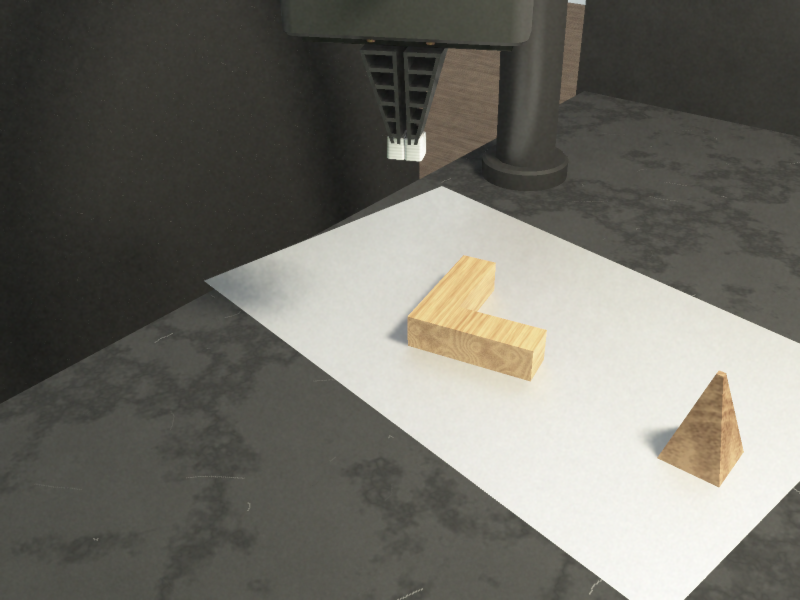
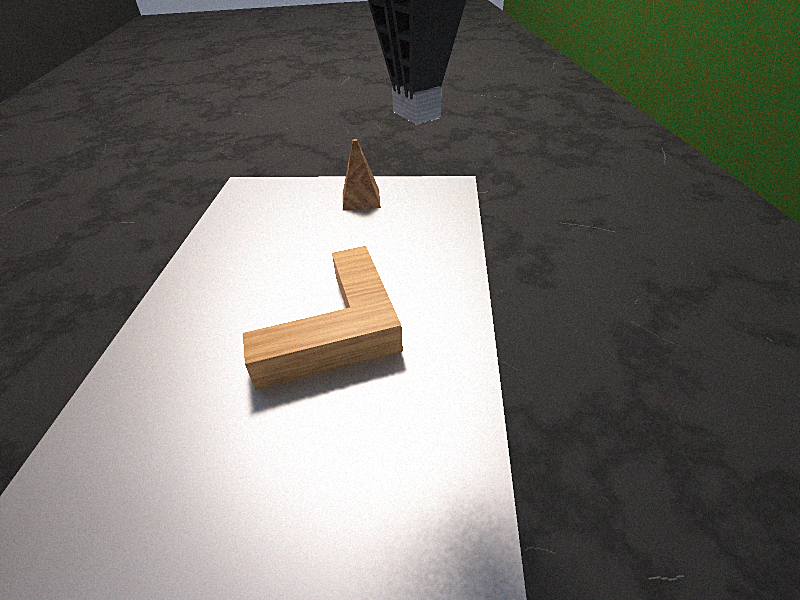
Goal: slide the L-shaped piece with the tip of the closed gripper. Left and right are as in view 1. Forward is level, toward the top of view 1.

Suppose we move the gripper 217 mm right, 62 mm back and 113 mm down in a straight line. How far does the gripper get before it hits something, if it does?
All the way
